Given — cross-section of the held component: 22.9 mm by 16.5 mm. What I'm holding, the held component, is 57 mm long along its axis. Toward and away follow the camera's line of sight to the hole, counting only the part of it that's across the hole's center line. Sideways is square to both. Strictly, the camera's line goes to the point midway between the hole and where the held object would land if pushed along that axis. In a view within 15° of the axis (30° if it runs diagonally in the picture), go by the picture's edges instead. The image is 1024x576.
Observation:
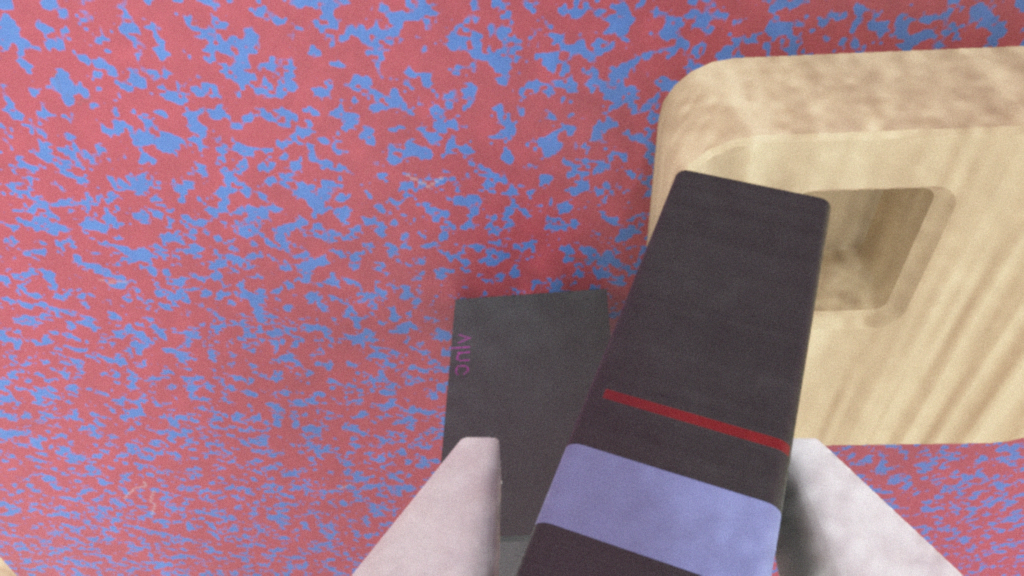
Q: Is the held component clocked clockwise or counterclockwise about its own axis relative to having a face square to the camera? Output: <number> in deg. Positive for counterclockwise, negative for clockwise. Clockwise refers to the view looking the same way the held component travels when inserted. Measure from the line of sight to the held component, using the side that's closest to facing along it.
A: 1.2
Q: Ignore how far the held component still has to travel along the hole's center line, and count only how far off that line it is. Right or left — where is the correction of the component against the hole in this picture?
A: Right
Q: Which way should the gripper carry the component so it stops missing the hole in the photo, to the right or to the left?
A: It should carry it to the right.
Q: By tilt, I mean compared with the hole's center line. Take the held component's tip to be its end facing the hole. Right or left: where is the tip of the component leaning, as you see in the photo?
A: right
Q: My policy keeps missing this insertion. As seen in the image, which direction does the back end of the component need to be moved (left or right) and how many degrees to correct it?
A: Right, 16.6 degrees
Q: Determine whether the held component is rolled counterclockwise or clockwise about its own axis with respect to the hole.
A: Clockwise
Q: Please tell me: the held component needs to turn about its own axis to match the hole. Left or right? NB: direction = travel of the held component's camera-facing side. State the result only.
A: Left
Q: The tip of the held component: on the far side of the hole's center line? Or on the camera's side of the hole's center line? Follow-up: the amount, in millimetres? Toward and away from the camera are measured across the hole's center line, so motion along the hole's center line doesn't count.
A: 21 mm to the camera's side
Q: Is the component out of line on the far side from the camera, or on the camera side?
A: On the camera side, 21 mm.
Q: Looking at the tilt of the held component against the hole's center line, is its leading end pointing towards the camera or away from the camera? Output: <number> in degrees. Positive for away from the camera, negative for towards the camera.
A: 12.1
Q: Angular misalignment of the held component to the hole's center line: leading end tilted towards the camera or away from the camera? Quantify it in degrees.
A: 12.1° away
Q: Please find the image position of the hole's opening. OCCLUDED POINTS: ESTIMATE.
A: (847, 265)
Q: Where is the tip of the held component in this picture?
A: (734, 258)
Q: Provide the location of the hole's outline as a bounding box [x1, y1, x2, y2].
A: [766, 197, 943, 322]
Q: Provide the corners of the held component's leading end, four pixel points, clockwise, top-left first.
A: (685, 171), (823, 200), (778, 335), (662, 306)
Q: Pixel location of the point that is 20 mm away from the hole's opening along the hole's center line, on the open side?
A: (891, 384)
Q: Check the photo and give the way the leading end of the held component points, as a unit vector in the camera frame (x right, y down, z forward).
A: [0.36, -0.65, 0.67]
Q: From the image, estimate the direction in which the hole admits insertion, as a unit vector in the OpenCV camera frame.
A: [0.02, -0.74, 0.67]
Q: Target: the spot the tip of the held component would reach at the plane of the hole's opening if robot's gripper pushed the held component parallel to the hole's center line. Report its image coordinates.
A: (718, 190)
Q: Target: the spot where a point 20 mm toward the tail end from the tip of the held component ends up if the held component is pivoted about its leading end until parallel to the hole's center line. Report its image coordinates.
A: (768, 402)
